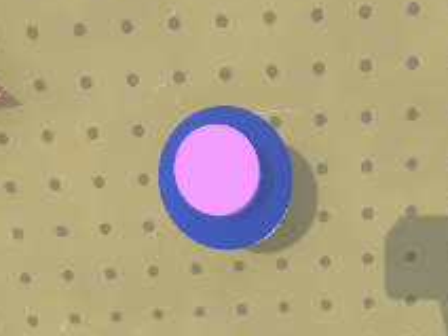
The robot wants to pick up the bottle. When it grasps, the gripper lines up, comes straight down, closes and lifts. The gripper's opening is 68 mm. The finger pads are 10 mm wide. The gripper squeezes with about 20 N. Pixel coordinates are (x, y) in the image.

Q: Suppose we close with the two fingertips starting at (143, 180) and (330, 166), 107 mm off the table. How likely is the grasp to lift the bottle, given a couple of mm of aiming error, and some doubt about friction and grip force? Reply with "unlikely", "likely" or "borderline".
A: likely
